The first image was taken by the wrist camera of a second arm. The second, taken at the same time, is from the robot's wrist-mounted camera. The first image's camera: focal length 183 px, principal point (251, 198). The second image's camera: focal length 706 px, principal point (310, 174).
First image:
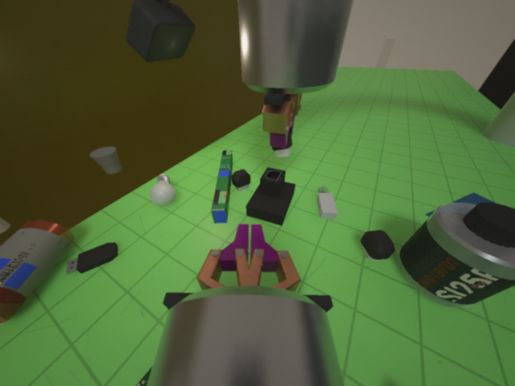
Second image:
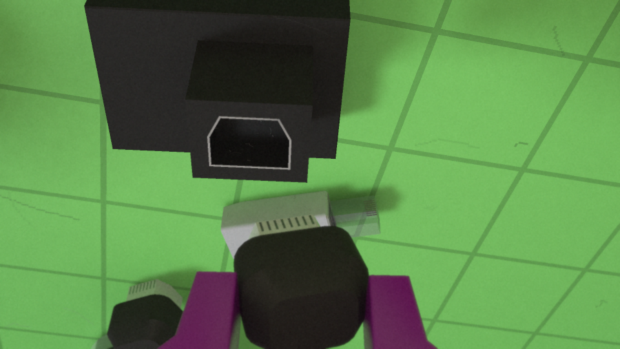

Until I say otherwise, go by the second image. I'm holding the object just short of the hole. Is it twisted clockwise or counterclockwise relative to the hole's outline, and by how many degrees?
Counterclockwise, 2 degrees.
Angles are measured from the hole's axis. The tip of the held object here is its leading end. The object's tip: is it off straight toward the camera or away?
Away, by 18°.
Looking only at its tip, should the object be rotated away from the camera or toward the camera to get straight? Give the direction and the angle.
Toward the camera, 18°
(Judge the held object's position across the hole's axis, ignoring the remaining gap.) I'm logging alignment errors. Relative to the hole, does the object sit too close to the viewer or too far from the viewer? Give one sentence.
It sits too far from the viewer.
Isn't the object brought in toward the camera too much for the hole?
No
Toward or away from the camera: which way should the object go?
Toward the camera
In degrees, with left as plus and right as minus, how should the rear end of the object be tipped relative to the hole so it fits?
+13°
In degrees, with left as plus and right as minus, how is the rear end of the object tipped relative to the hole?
-13°
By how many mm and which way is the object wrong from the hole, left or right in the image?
9.6 mm right
